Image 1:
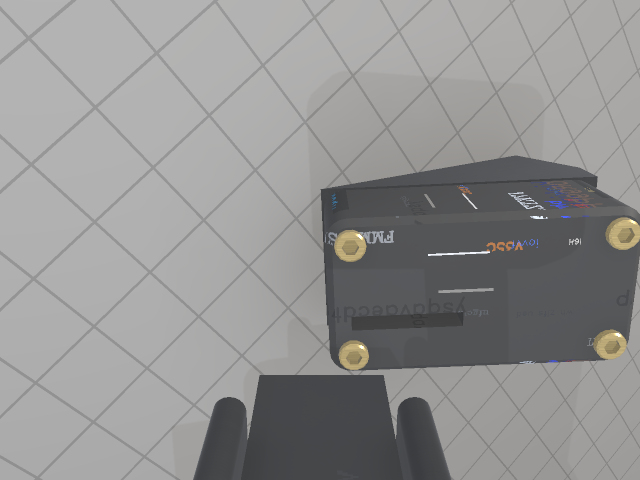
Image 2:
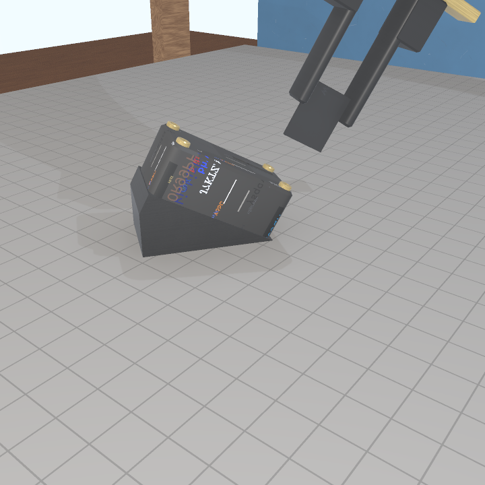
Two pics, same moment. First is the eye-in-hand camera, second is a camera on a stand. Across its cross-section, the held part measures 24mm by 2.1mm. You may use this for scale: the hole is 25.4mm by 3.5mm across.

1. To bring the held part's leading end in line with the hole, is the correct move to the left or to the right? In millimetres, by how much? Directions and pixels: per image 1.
19.6 mm right
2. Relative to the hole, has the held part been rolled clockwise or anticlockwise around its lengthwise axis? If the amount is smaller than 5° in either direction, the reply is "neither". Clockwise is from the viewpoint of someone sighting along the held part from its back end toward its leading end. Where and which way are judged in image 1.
neither
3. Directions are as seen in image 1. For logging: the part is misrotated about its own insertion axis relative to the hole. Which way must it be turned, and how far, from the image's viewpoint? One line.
counterclockwise 3 degrees
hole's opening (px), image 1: (407, 321)
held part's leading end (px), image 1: (321, 379)
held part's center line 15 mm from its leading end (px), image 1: (321, 426)
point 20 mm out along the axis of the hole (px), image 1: (421, 367)
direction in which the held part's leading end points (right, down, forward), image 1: [0.00, -0.32, 0.95]
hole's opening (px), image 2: (253, 165)
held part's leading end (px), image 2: (302, 143)
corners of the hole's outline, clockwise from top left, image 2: (231, 156), (271, 173), (273, 175), (233, 158)
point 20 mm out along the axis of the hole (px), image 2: (270, 132)
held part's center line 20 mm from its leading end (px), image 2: (320, 109)
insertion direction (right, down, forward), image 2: [-0.46, 0.83, 0.30]
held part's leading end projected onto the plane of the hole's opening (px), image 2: (282, 178)
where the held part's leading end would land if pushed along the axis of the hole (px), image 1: (321, 327)
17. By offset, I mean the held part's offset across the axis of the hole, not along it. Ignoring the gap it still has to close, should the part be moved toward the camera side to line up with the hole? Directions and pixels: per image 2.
Yes
